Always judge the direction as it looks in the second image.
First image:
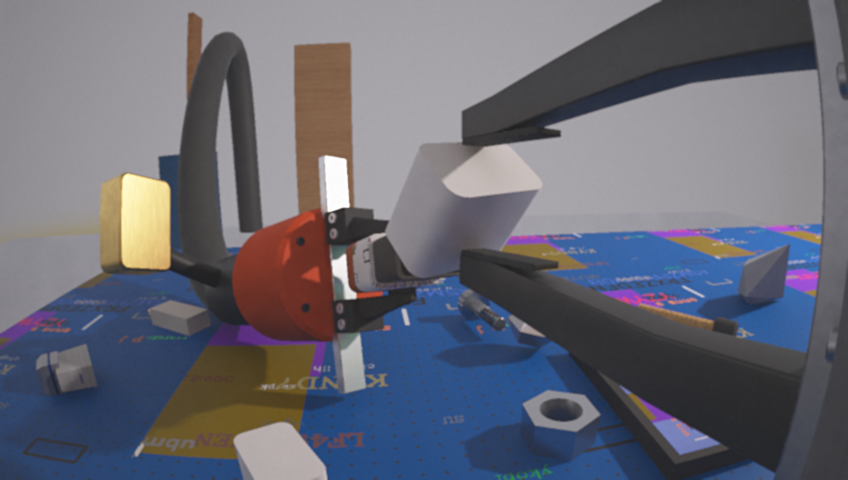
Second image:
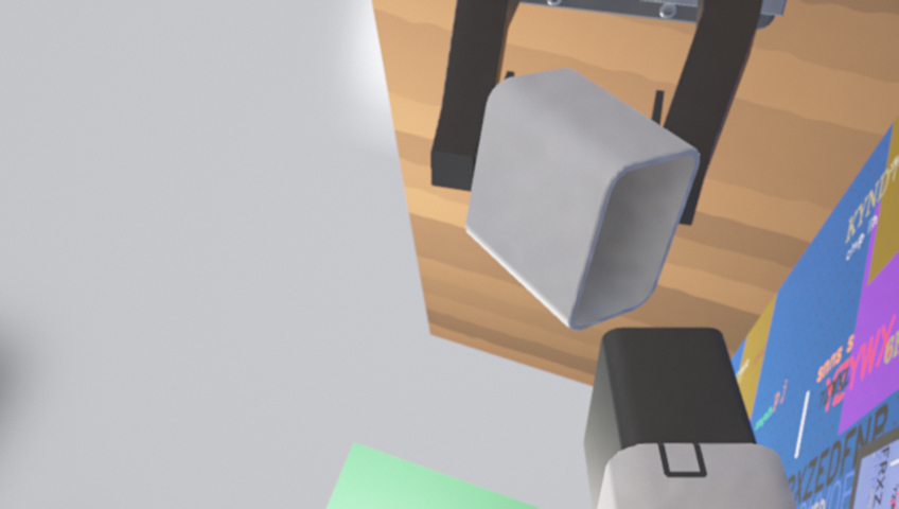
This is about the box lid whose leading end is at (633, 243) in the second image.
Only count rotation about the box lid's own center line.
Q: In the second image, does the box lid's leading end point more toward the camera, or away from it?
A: Toward
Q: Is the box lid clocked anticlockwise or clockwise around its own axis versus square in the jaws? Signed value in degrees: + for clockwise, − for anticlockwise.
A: 9
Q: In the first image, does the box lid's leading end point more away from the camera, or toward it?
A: Away
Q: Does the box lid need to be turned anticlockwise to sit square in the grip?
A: Yes
